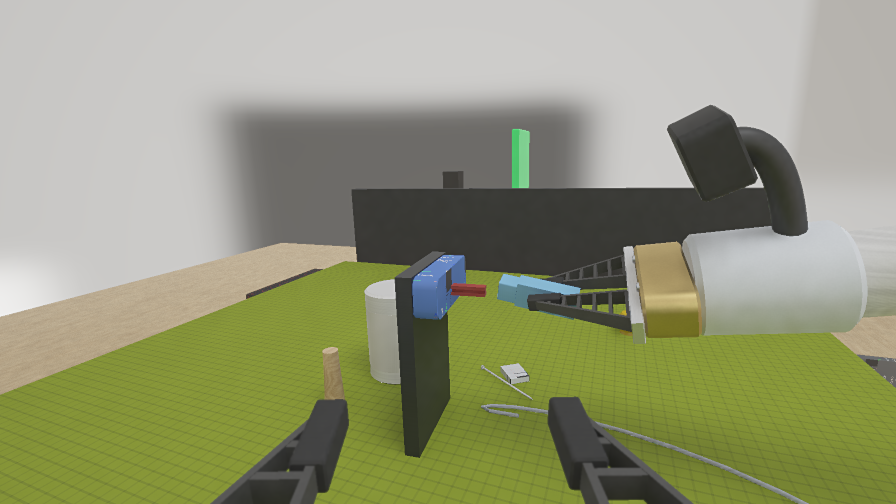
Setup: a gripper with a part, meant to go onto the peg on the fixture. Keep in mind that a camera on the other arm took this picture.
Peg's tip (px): [485, 291]
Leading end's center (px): [500, 286]
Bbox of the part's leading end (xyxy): [496, 273, 503, 299]
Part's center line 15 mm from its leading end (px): [522, 291]
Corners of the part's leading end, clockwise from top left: [503, 273], [501, 289], [496, 299], [498, 282]
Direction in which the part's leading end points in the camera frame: [-0.94, -0.20, 0.28]
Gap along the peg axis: 11.6 mm
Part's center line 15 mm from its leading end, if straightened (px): [523, 287]
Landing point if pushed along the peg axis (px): [483, 285]

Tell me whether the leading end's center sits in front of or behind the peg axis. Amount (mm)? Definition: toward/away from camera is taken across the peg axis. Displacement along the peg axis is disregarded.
Hard to tell from this view: probably between 19.0 mm in front and 4.0 mm in front. A closer look or another angle would help.

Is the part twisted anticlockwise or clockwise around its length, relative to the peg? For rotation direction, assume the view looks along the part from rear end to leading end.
Anticlockwise

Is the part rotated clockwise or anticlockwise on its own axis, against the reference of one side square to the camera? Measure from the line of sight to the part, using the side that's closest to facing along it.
Anticlockwise

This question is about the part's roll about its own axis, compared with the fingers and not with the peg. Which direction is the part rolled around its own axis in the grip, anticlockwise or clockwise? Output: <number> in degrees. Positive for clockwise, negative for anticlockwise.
0
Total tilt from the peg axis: 10 degrees
